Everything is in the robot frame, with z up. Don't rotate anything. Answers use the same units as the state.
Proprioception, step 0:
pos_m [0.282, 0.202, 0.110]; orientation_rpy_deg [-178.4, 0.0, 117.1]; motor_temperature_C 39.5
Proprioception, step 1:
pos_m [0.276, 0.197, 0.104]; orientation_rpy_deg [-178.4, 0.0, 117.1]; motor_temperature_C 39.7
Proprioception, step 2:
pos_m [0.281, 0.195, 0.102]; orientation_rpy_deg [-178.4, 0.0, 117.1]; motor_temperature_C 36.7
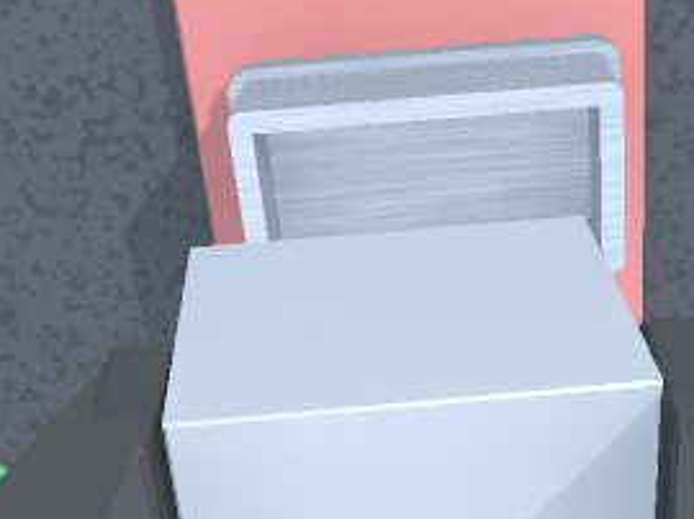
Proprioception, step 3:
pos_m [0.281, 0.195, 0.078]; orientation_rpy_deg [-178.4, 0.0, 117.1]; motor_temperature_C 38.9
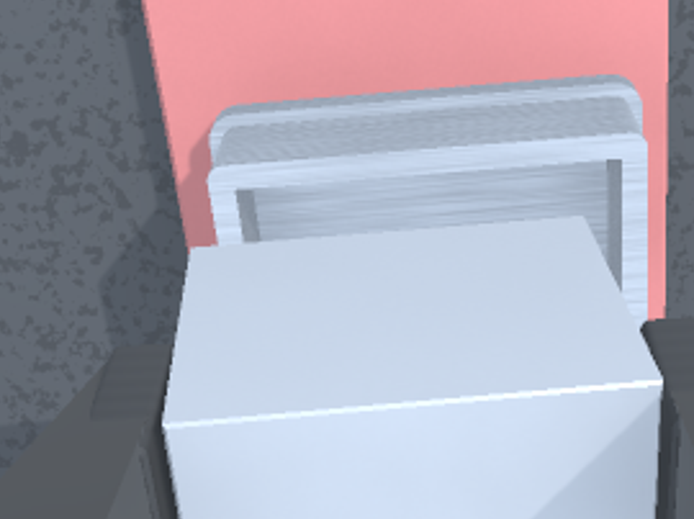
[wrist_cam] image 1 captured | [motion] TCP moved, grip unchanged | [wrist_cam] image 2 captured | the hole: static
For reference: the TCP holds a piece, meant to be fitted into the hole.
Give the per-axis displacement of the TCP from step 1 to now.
[0.005, -0.002, -0.026]
